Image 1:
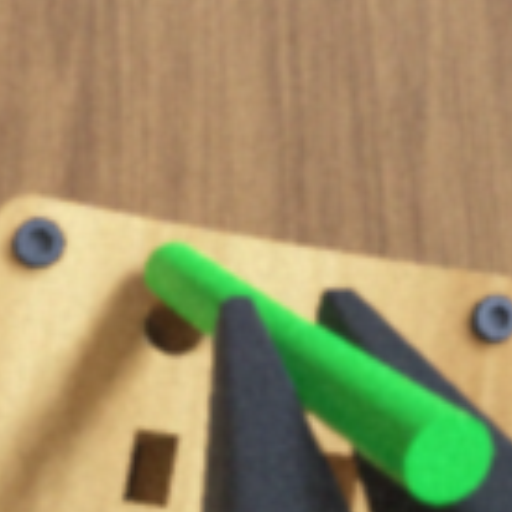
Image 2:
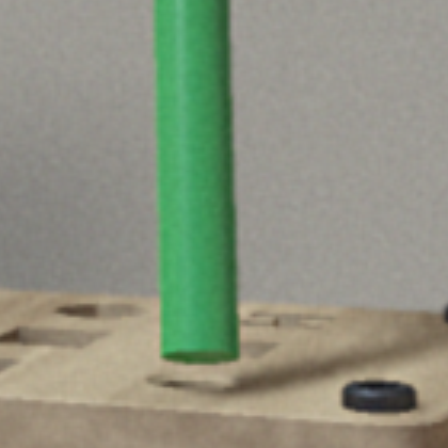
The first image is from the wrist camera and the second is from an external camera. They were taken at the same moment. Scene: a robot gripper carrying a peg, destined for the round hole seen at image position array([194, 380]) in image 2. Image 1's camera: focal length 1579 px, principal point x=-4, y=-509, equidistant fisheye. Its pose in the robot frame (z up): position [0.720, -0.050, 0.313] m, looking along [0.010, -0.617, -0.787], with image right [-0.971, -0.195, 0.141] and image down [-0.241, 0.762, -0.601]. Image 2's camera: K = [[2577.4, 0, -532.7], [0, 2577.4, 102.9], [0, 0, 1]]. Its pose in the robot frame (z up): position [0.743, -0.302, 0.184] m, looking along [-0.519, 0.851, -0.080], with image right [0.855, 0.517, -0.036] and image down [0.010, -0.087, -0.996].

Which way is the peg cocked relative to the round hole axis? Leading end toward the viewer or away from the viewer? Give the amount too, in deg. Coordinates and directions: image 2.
22 degrees toward

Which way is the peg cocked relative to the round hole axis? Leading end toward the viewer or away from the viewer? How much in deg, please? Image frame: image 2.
22 degrees toward
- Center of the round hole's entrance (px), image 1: x=176, y=325
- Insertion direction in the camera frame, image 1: [-0.14, 0.60, 0.79]
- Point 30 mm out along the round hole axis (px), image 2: x=189, y=35
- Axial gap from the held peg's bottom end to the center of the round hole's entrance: 3.1 mm

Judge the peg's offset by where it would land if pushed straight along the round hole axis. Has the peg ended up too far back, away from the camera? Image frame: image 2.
No

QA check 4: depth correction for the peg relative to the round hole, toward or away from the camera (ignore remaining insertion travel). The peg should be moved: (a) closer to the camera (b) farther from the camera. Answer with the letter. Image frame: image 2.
b

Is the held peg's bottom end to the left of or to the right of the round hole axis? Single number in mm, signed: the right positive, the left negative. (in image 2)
0.5
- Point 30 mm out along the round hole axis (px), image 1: x=256, y=282
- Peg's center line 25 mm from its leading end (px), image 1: x=246, y=322
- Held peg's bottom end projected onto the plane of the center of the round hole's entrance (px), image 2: x=200, y=393
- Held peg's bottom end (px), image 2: x=200, y=357
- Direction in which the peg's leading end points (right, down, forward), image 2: [-0.05, 0.96, -0.28]
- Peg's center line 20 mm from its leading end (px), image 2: x=194, y=129
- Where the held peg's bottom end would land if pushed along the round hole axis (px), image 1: x=166, y=274
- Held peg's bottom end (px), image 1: x=172, y=269

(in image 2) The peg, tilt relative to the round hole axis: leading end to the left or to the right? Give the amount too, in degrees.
1 degree right
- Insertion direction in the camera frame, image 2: [0.04, 1.00, 0.08]
